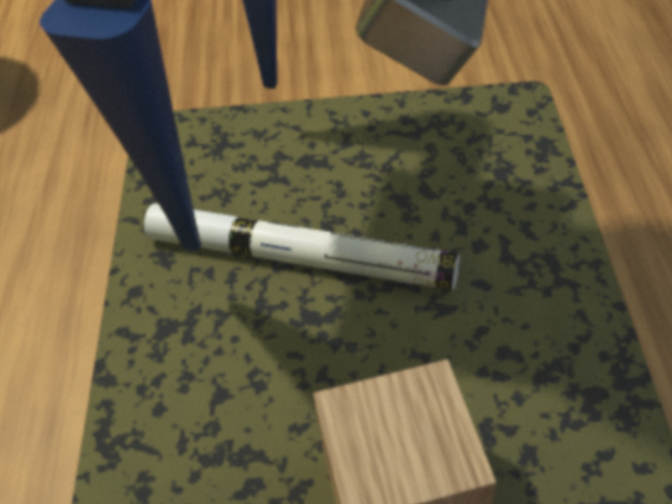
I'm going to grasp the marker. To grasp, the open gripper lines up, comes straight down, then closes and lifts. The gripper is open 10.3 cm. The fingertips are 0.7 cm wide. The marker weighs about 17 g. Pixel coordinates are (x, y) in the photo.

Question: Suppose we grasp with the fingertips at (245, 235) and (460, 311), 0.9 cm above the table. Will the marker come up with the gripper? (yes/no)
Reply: no
